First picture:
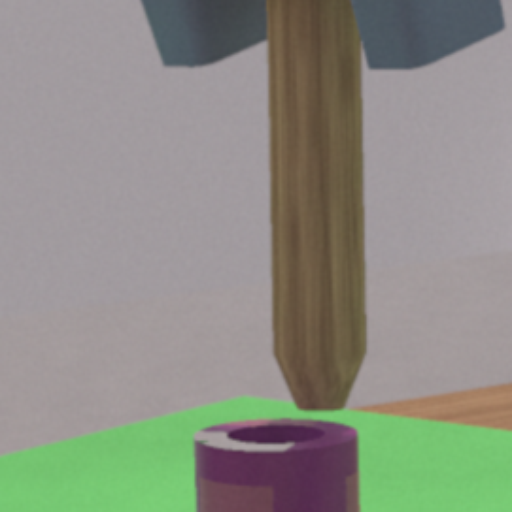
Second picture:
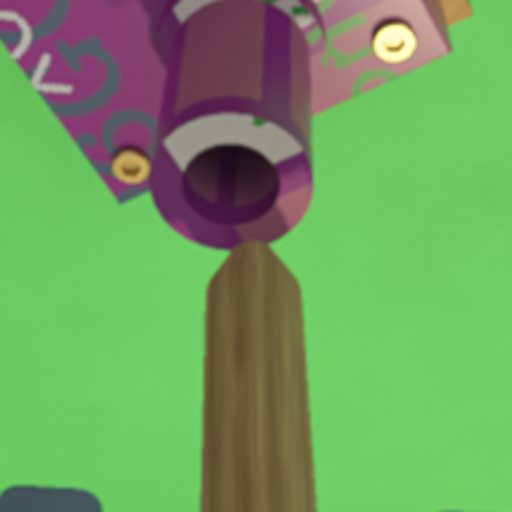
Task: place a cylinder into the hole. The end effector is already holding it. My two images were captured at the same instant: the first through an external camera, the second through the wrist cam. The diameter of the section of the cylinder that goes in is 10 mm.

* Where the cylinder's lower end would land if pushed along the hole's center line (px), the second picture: (252, 252)
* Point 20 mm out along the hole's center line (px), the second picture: (222, 305)
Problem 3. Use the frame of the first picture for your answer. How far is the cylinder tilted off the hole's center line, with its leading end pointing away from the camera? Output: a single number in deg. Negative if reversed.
-3
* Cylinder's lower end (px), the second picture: (252, 258)
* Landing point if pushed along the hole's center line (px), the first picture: (321, 419)
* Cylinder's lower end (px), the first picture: (320, 408)
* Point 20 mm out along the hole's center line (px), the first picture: (270, 244)
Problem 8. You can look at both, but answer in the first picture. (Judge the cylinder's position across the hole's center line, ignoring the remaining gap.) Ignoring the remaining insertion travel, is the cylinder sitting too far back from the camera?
Yes.
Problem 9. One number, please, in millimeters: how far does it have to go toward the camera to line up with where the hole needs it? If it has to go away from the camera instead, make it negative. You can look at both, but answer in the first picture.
+8 mm
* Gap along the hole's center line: 1 mm
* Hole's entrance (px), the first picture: (275, 434)
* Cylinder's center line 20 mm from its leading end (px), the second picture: (255, 393)
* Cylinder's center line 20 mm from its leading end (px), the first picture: (317, 221)
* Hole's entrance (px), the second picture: (230, 185)
